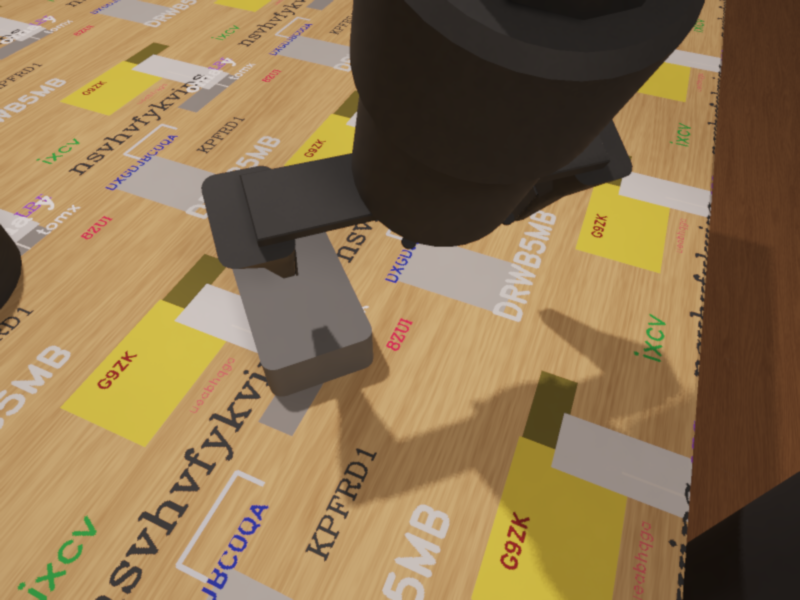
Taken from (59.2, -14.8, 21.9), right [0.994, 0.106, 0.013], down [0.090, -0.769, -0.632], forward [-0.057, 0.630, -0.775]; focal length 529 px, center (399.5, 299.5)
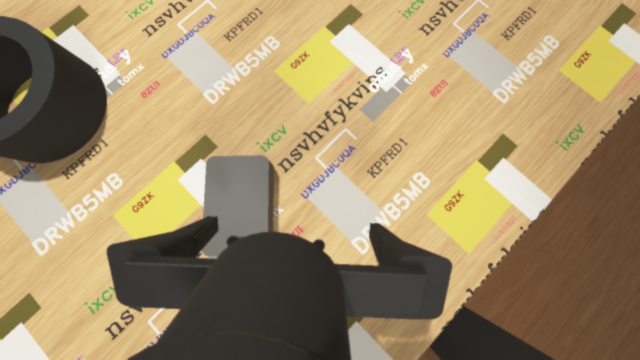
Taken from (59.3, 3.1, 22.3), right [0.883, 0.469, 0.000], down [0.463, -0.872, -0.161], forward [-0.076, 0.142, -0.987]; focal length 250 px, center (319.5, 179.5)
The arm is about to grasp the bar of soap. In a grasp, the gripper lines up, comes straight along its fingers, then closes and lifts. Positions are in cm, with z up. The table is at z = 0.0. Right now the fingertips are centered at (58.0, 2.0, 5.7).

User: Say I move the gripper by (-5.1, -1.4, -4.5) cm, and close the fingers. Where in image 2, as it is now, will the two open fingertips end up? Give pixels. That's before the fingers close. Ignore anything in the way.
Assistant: (178, 208) and (296, 213)

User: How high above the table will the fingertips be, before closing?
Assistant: 1.2 cm

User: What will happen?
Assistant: It's held firmly, and lifts cleanly.

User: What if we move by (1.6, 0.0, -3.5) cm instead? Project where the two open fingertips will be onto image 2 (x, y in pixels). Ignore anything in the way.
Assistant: (252, 232) and (378, 237)
